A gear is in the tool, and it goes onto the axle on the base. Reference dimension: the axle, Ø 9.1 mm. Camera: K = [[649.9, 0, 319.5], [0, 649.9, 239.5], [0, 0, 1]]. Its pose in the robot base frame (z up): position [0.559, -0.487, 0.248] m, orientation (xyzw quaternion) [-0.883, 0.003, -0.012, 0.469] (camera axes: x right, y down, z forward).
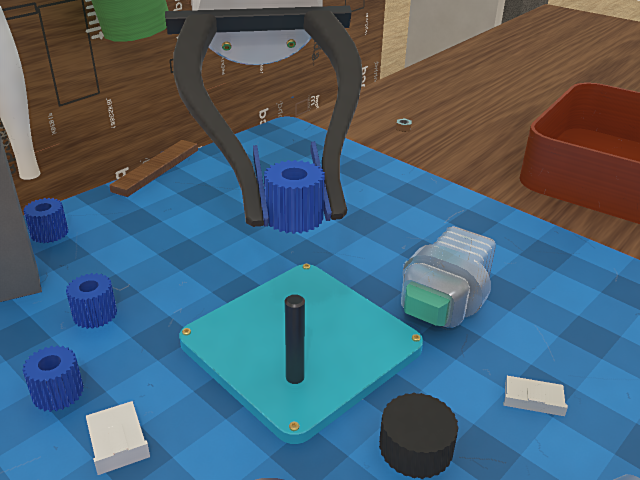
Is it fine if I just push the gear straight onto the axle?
Yes. It's lined up and straight, so guide it straight on.

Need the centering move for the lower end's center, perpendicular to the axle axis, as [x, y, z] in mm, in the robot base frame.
[0.0, 0.0, 0.0]

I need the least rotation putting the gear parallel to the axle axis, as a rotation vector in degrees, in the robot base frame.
[0, 0, 0]
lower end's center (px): x=294, y=217
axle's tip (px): x=294, y=299
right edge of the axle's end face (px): x=302, y=299
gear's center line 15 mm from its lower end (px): x=294, y=185
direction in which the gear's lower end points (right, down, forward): [-0.02, 0.83, 0.56]
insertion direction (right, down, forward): [-0.02, 0.83, 0.56]
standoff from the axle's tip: 42.8 mm
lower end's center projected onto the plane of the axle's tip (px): x=294, y=299
